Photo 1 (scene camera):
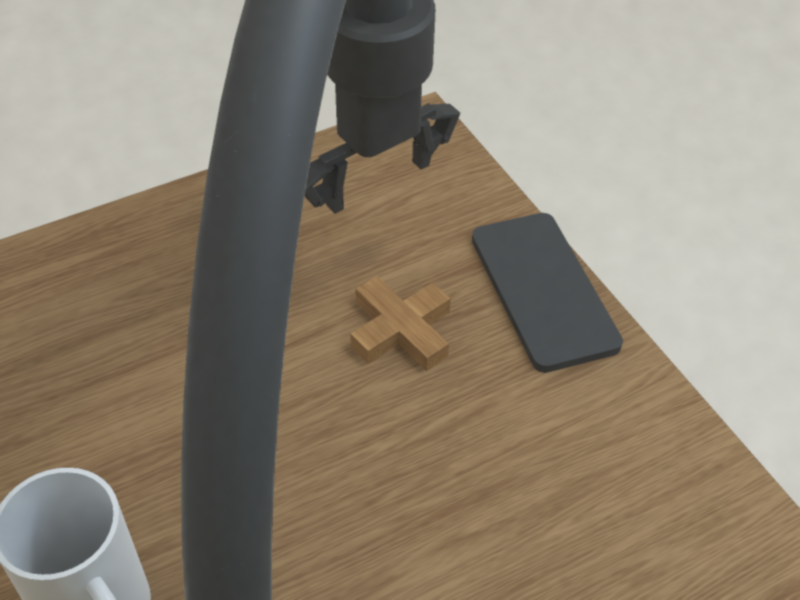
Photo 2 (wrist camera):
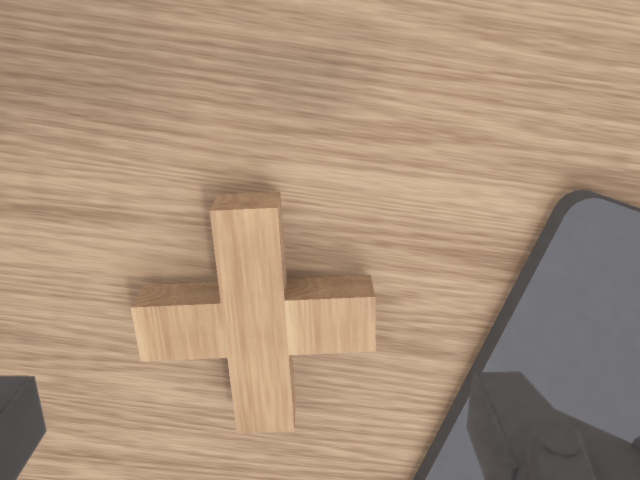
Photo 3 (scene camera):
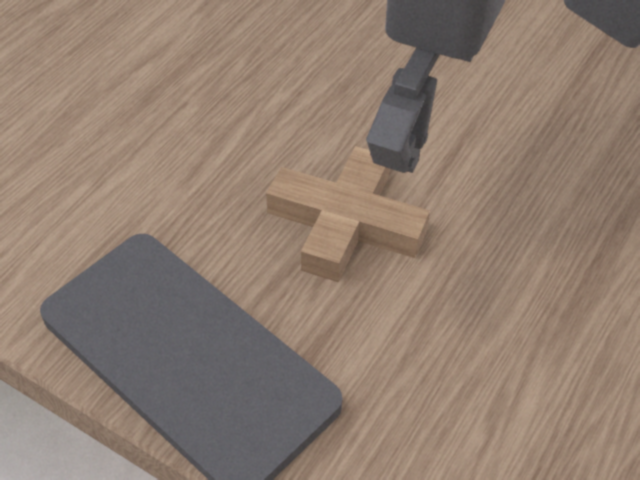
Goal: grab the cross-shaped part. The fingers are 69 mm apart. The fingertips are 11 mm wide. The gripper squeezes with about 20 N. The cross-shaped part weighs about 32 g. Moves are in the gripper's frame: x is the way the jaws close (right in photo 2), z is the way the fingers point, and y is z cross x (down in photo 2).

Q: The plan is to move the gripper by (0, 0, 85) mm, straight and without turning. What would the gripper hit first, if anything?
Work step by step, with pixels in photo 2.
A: Path of the gripper's tip: (255, 402) to (282, 220)
Height above the table: 115 mm to 30 mm
Nothing is in the way.
Answer: Nothing
